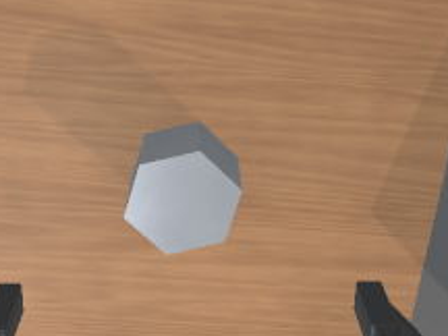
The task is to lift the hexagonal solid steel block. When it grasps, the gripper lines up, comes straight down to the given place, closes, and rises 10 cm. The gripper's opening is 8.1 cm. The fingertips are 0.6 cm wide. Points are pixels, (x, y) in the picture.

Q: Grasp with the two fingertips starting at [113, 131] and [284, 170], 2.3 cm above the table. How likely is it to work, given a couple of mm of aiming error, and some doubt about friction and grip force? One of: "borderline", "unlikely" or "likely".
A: unlikely
